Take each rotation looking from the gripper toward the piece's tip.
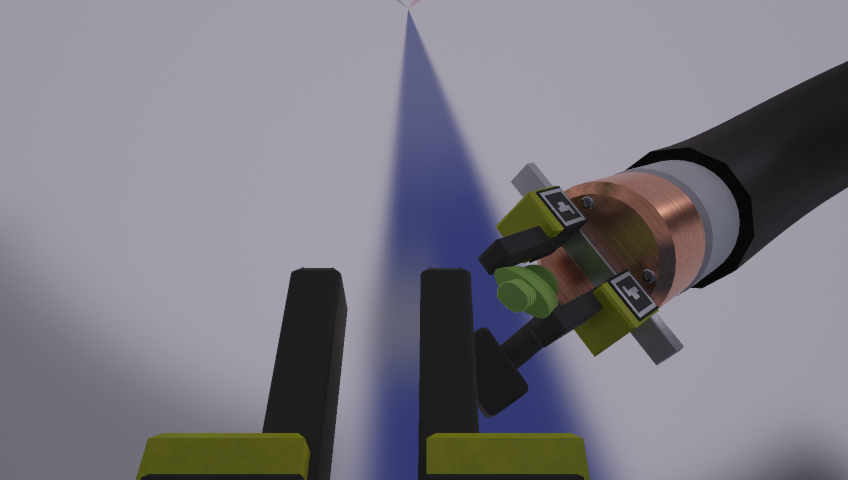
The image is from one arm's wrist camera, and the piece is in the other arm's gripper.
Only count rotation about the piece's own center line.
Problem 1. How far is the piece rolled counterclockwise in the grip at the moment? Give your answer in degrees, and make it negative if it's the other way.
-11
